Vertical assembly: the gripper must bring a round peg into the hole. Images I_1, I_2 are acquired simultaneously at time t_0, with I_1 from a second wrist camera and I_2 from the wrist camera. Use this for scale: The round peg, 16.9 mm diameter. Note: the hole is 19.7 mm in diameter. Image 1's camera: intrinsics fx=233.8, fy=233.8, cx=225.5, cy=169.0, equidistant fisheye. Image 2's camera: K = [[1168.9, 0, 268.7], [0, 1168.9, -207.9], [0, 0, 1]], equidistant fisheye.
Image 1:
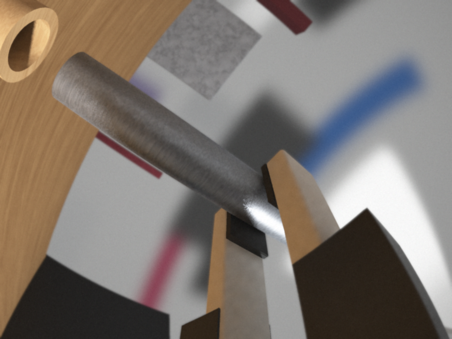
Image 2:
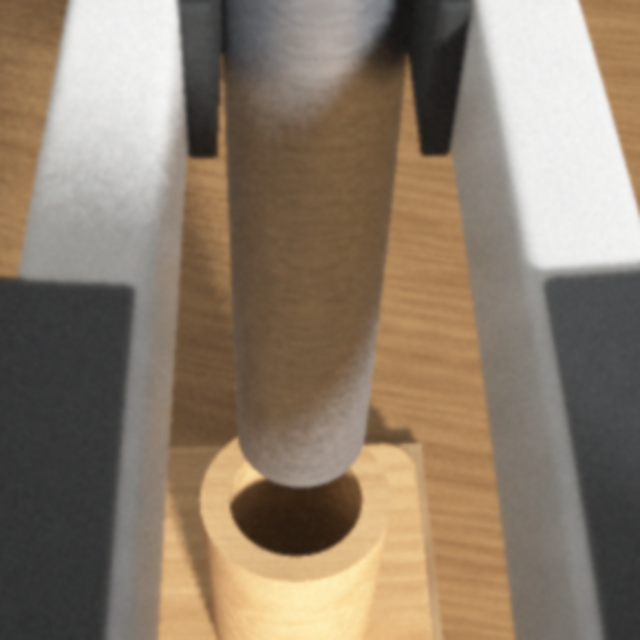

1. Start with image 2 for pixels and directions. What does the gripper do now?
It's lined up and straight, so slide it straight in.
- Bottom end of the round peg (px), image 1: [69, 75]
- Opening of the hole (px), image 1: [29, 45]
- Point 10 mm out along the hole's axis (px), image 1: [47, 58]
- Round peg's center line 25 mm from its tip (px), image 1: [130, 117]
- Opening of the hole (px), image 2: [295, 499]
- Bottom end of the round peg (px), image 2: [301, 432]
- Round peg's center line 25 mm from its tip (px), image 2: [305, 332]
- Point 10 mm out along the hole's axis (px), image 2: [297, 469]
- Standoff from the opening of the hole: 0.021 m
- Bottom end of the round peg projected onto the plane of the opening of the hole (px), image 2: [298, 499]
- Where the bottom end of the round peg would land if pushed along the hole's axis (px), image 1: [29, 46]
